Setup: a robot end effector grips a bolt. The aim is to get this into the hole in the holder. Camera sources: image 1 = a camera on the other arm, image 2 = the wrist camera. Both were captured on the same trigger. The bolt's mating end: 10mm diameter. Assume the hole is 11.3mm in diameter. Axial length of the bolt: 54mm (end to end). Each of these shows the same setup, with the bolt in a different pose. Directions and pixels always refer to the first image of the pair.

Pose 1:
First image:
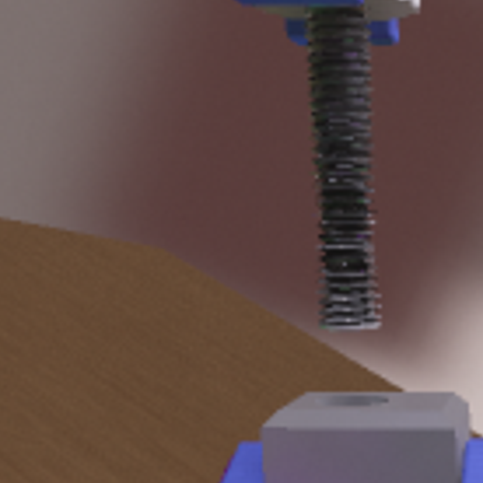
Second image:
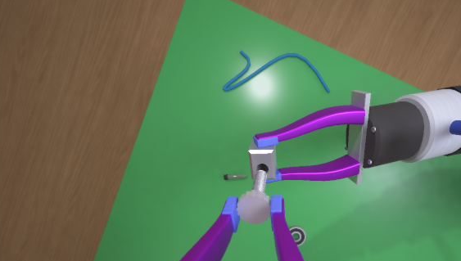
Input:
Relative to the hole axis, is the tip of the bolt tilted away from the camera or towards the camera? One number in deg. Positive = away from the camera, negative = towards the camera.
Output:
0
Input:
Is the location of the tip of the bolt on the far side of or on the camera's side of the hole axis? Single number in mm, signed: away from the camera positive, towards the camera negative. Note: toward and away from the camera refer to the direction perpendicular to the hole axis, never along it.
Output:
0.0
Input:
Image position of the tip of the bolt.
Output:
[349, 327]
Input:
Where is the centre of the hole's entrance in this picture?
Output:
[351, 400]
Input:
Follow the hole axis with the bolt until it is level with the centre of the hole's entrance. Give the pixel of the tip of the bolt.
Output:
[351, 400]
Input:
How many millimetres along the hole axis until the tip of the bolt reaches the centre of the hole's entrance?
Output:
11.5 mm

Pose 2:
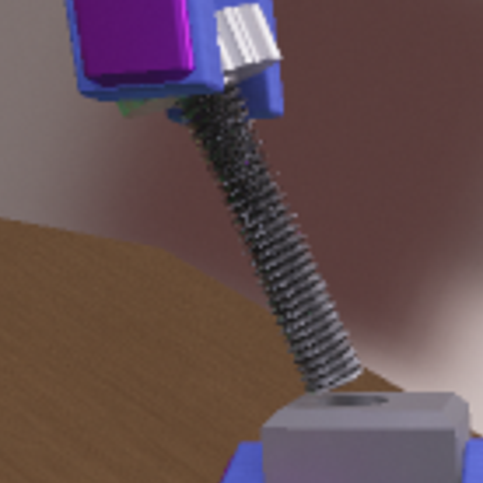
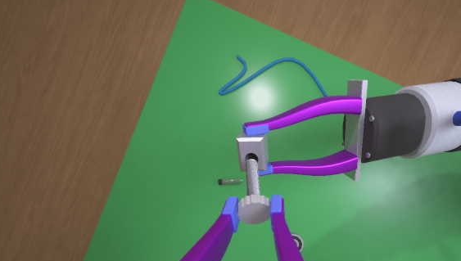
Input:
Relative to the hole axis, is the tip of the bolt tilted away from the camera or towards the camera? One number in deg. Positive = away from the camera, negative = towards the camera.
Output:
4
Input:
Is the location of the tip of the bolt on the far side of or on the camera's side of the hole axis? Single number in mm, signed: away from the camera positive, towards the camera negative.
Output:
0.5
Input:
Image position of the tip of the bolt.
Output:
[335, 382]
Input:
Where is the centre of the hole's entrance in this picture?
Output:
[351, 400]
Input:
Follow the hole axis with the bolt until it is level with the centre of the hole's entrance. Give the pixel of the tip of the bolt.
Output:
[336, 400]
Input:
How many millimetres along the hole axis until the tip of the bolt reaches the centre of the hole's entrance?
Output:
2.9 mm

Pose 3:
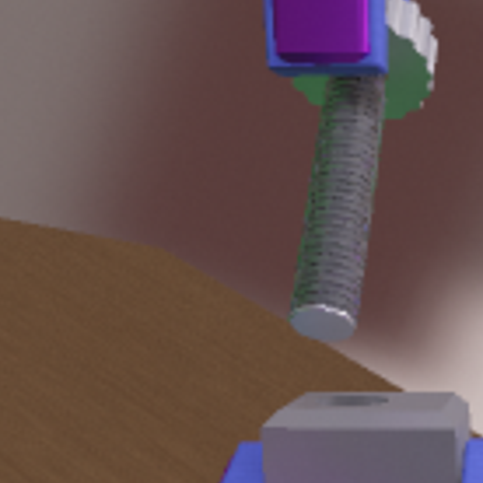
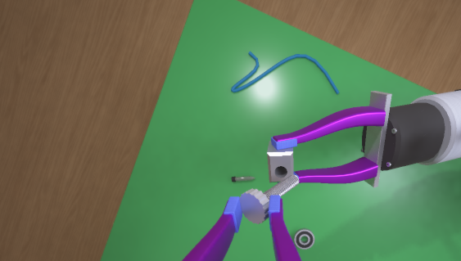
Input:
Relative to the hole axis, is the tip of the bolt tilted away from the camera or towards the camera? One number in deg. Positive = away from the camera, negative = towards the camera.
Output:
-34
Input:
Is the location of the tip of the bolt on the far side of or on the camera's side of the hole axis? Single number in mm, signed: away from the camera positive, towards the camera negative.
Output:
-10.9
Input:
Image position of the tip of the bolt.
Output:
[322, 326]
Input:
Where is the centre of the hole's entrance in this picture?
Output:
[351, 400]
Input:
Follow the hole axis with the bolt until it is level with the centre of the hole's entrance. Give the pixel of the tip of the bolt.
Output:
[326, 413]
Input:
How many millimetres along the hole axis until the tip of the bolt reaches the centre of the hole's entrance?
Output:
12.8 mm

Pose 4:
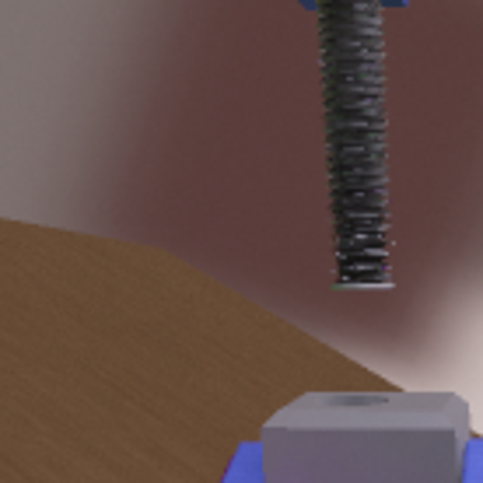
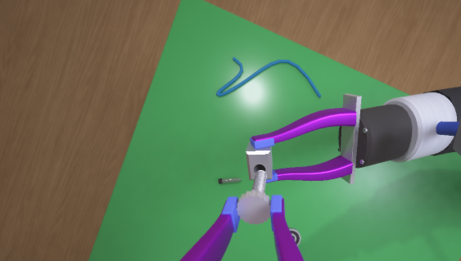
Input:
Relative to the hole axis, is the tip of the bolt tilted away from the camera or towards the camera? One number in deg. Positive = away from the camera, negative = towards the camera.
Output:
-2
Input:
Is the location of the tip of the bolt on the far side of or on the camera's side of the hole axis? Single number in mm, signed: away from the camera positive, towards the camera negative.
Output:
-3.2
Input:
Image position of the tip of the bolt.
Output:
[362, 288]
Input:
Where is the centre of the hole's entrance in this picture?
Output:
[351, 400]
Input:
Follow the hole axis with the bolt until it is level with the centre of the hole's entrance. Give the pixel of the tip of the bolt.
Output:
[366, 403]
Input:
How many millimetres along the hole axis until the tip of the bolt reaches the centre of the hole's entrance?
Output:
17.7 mm

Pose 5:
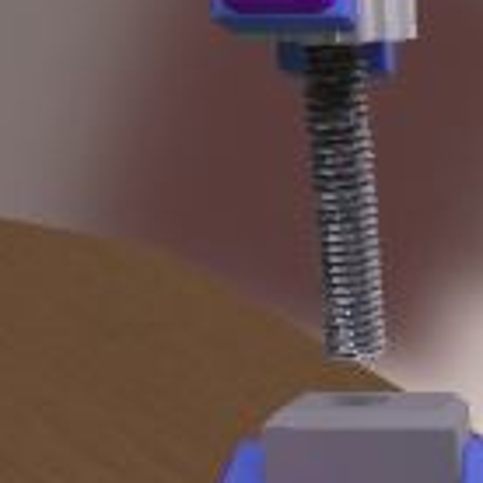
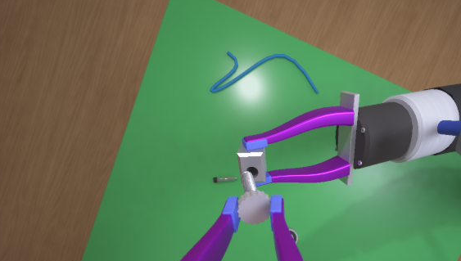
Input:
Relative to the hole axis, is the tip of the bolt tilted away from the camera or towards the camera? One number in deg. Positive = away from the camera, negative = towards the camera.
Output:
12
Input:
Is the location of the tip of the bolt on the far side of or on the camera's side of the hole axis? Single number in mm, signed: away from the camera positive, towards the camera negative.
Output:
3.8
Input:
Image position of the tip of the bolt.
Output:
[355, 352]
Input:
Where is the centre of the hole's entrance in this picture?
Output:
[351, 400]
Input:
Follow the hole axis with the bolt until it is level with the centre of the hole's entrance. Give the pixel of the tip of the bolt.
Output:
[357, 396]
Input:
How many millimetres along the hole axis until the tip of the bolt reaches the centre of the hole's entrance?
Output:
7.3 mm

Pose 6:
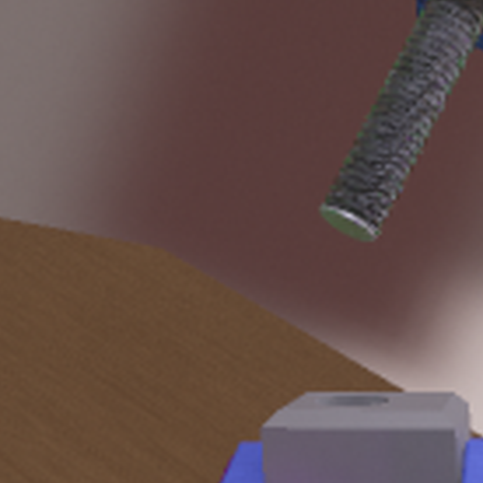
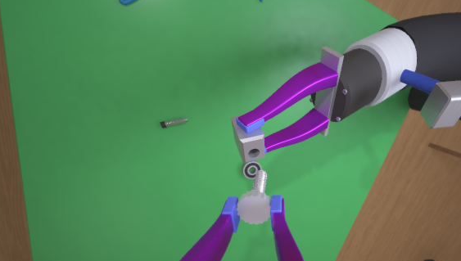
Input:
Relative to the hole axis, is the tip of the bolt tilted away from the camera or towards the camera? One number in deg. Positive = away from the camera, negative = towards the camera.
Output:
-16
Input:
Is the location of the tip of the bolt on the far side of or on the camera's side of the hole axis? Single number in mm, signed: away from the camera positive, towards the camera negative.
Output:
1.4
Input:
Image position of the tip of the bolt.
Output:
[346, 226]
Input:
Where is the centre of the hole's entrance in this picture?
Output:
[351, 400]
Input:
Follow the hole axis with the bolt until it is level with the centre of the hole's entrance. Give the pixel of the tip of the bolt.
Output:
[353, 399]
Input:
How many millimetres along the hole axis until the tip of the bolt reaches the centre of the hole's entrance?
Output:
26.9 mm
